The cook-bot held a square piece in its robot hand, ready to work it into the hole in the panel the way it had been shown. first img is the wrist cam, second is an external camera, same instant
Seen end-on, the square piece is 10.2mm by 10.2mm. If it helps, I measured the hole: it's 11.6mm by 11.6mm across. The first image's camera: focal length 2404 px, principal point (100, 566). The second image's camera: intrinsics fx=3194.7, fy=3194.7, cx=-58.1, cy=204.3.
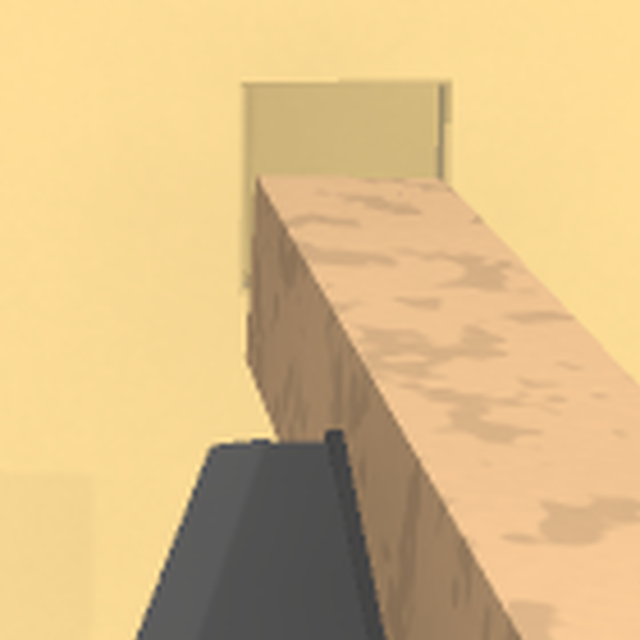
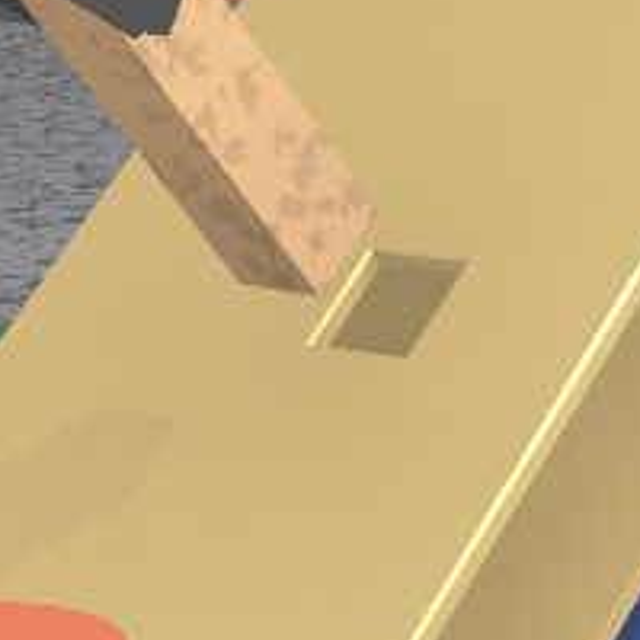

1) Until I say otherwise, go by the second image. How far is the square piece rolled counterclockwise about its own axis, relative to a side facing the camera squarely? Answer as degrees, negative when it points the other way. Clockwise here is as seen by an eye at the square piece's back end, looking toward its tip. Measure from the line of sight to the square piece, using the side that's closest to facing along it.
31

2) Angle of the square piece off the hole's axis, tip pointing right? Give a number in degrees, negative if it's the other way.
1
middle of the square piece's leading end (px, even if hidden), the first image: (342, 268)
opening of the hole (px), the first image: (344, 187)
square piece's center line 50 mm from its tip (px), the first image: (548, 594)
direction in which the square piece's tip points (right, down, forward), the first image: [-0.05, -0.34, 0.94]
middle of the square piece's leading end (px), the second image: (311, 250)
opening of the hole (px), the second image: (387, 301)
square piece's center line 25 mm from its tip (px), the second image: (171, 64)
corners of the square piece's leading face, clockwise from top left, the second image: (301, 207), (375, 216), (321, 295), (248, 283)
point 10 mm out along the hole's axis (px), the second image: (337, 229)
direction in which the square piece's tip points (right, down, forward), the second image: [0.55, 0.66, 0.52]
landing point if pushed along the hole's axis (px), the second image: (361, 321)
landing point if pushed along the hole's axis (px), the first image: (316, 234)
